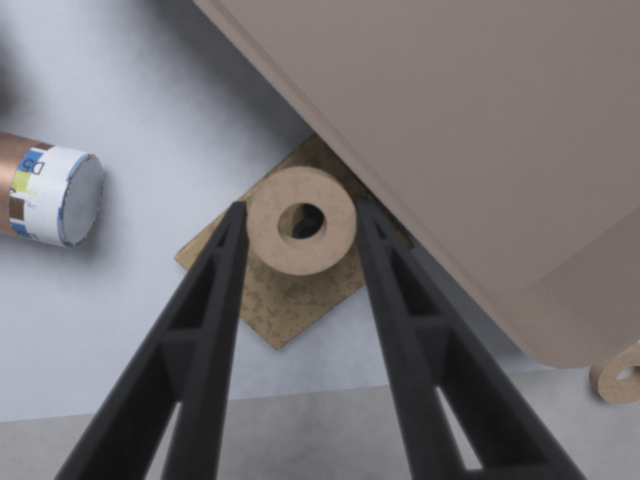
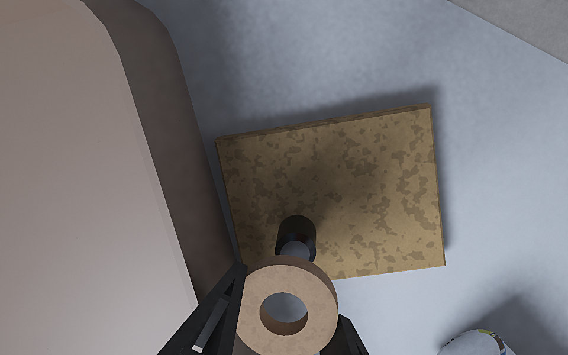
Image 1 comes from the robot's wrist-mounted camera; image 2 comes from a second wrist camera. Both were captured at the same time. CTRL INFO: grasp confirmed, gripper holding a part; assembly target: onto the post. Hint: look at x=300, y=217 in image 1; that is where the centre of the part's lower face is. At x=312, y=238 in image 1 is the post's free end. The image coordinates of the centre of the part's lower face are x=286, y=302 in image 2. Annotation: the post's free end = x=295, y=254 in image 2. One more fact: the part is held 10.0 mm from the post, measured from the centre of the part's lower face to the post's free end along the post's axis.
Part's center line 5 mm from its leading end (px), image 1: x=302, y=223
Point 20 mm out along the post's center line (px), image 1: x=314, y=264
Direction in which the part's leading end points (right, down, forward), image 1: [-0.10, -0.39, 0.92]
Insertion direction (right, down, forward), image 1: [-0.06, -0.39, 0.92]
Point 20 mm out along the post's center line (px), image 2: x=292, y=285
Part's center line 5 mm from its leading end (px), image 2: x=284, y=310
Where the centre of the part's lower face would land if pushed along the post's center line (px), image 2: x=287, y=285
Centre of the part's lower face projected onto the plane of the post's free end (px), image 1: x=300, y=207
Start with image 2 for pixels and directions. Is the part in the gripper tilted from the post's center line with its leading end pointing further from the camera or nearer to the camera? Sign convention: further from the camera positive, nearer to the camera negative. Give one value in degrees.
1
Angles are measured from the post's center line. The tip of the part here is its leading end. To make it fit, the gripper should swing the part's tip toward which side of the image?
Left
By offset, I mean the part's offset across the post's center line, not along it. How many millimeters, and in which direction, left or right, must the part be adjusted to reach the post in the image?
1.4 mm, right
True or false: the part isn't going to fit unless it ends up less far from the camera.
True
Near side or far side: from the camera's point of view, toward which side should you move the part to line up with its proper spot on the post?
Near side
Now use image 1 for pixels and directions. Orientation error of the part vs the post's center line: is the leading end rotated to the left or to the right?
Left
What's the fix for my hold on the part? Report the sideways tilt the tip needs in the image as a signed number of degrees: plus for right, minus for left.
3°
